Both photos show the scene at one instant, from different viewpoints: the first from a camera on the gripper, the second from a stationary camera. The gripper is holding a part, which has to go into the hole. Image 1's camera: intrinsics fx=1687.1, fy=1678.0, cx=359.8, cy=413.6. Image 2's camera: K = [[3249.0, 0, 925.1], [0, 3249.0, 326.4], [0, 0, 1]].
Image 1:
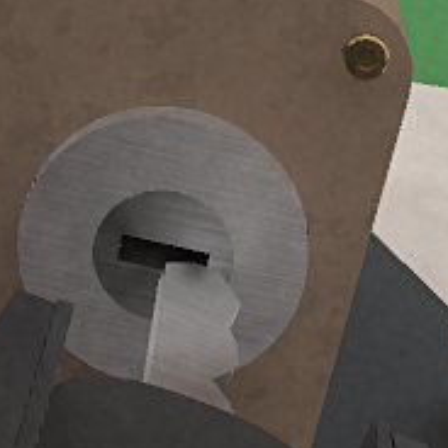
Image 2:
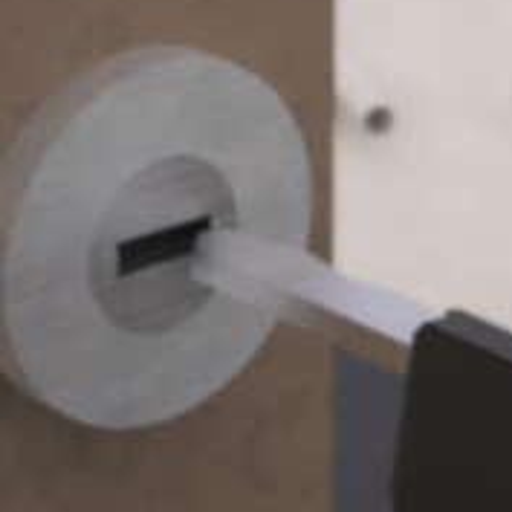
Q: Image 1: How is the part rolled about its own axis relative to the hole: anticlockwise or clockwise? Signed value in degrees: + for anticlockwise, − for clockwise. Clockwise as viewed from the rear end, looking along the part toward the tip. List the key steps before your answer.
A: Across its tip, its midline runs from (191, 272) to (214, 281)
Matched to the hole, that would run from (190, 274) to (215, 279)
So it's rolled about 10° clockwise
=> -10
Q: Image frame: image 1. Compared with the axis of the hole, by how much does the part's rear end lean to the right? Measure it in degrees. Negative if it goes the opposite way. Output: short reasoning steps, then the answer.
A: Tip at (203, 276)
30 mm back along its center line: (190, 404)
If it were straight, that would be at (189, 404)
The difference has a component of 1.3 px to the right
At about 11.28 px/mm, that's 1.3 / 11.28 = 0.1 mm
Its rear end leans asin(0.1 / 30) = 0° that way
=> 0
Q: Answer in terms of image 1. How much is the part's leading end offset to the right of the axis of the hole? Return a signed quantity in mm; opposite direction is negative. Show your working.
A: Tip at (203, 276), hole at (163, 256)
Gap along the axis ≈ 0.2 mm
Pushed straight in, it lands at (203, 276)
Its miss has a component of 41.9 px to the right
Scale that way ≈ 9.62 px/mm
Offset = 41.9 / 9.62 = 4.4 mm
=> 4.4
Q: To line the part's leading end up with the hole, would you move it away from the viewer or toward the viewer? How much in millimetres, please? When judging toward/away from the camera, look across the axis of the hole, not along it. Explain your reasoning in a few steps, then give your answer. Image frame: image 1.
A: Image 1: tip at (203, 276), hole at (163, 256)
Image 2: tip at (210, 245), hole at (164, 245)
Let g be the gap along the axis, d the offset away from image 1's camera, and s the offset to the right in image 1
s ≈ 4.4 mm
In image 1 it looks 1.4 mm out along the axis: 0.37 g + 0.93 d - 0.03 s = 1.4
In image 2 it looks 3.2 mm out along the axis: 0.7 g + 0.45 d + 0.55 s = 3.2
Solving: g = 0.1 mm, d = 1.6 mm
=> Toward, 1.6 mm
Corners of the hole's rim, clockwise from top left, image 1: (122, 233), (210, 253), (204, 279), (116, 259)
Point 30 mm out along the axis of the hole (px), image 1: (142, 381)
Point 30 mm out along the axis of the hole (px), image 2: (433, 369)
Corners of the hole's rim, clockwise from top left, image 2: (115, 243), (210, 212), (210, 247), (116, 278)
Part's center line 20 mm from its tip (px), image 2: (386, 324)
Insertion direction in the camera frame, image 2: [-0.78, -0.31, 0.54]
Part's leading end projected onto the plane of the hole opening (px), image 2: (209, 244)
